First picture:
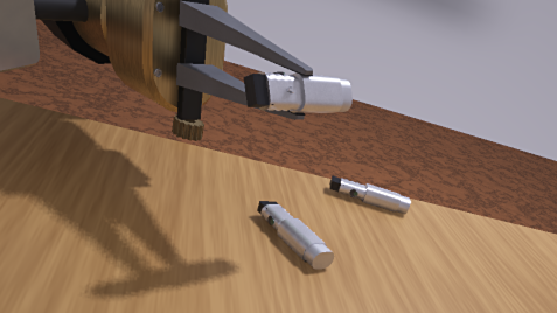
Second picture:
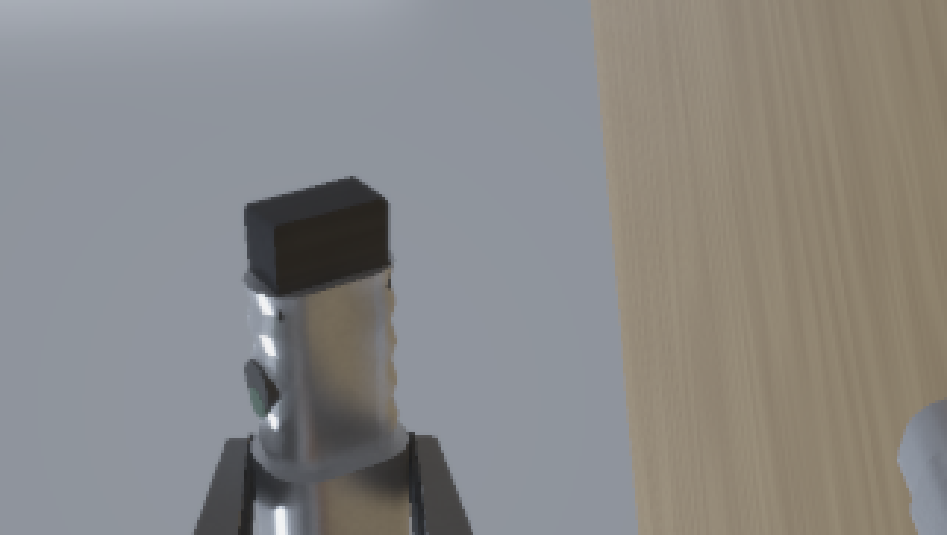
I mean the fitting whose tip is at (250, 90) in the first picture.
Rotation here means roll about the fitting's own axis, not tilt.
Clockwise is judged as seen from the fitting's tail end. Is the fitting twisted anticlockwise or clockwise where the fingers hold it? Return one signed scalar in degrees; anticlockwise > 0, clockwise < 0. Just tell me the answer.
-28

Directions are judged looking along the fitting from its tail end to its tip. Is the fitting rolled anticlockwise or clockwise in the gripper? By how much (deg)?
Clockwise, 28°
